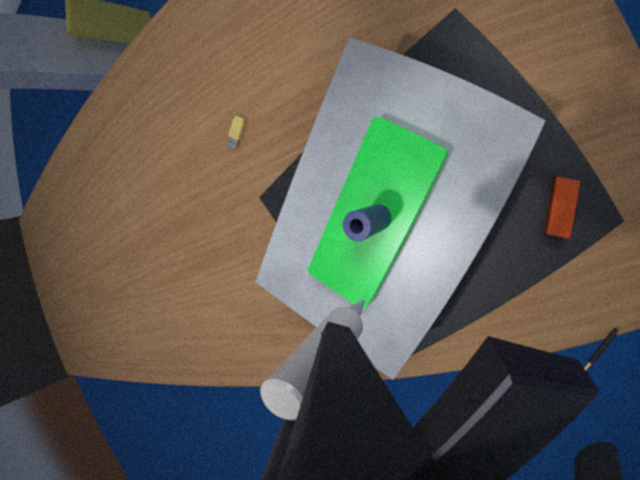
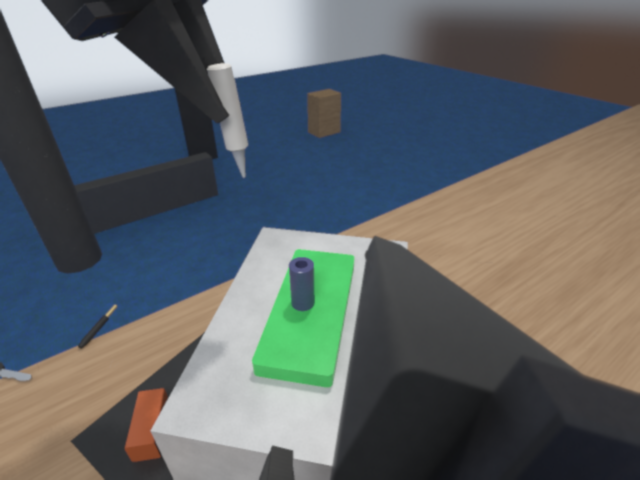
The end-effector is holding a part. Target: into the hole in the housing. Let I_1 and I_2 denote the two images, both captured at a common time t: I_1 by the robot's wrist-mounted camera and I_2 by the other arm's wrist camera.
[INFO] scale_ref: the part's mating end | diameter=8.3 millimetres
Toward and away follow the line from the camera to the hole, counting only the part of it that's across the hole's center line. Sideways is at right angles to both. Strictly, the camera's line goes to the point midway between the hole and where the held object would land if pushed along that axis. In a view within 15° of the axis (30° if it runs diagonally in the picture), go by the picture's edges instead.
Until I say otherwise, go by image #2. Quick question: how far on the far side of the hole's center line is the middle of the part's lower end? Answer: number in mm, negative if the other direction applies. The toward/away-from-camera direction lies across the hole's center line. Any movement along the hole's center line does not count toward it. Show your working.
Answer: Image #2: tip at (244, 176), hole at (301, 264)
Image #1: tip at (363, 301), hole at (356, 226)
Let g be the gap along the axis, d the offset away from image #2's camera, and s the offset to the right in image #2
s ≈ -32.6 mm
In image #2 it looks 56.4 mm out along the axis: 0.78 g + 0.62 d + 0.05 s = 56.4
In image #1 it looks 28.5 mm across the axis (down is positive): 0.86 d - 0.51 s = 28.5
Solving: g = 63.4 mm, d = 13.8 mm
Answer: +13.8
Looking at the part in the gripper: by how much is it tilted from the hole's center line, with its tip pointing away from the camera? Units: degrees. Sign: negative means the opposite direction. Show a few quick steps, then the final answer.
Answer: If it were straight, the part would be seen about 64° from end-on
It's seen about 67° from end-on
Its rear end leans 67 - 64 = 3° away from the camera, so its tip points towards the camera
Answer: -3
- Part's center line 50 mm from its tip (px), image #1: (307, 371)
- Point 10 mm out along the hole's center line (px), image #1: (349, 229)
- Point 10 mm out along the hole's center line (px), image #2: (300, 252)
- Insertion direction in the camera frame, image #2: [0.01, 0.82, 0.58]
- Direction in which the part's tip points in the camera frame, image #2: [0.10, 0.83, 0.55]
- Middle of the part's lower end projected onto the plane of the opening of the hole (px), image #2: (254, 256)
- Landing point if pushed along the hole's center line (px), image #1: (407, 261)
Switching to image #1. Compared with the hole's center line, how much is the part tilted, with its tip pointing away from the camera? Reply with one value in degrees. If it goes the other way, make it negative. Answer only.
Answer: +2
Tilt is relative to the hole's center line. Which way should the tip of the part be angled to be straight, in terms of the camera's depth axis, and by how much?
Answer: Toward the camera, 2°
